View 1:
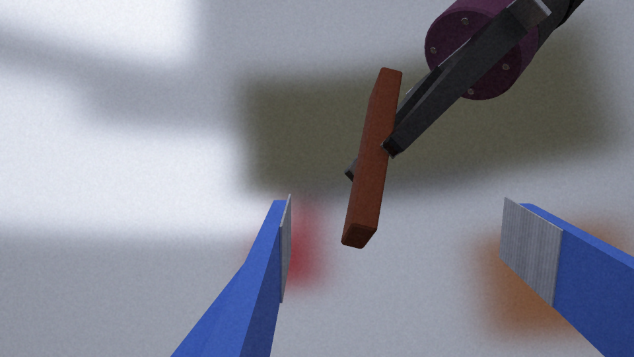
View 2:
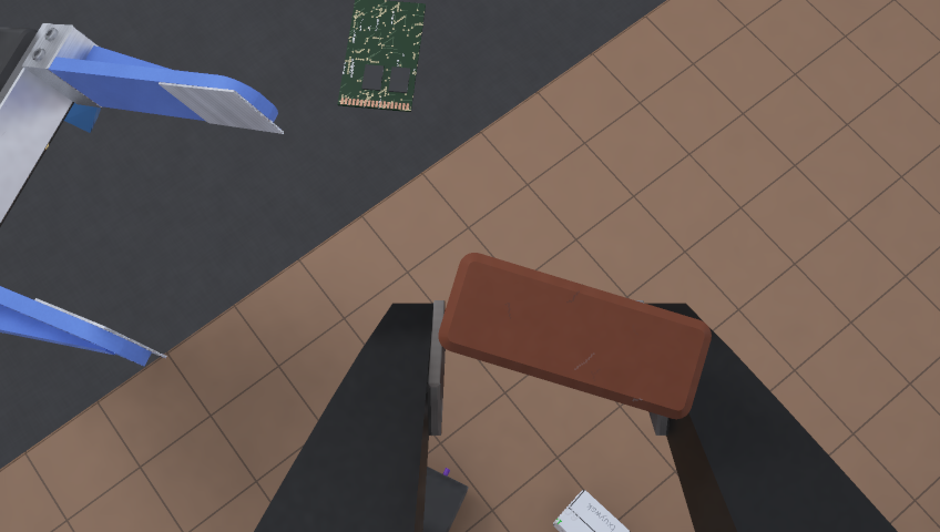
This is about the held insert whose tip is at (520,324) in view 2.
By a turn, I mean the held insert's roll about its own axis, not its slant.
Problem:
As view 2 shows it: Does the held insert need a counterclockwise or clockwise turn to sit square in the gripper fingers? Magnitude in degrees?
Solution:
17 degrees counterclockwise

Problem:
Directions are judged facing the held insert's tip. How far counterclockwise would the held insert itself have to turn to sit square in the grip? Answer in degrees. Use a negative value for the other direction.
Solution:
-17

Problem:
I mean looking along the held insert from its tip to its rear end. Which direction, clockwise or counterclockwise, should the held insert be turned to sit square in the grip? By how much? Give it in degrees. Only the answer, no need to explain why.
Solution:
17 degrees clockwise
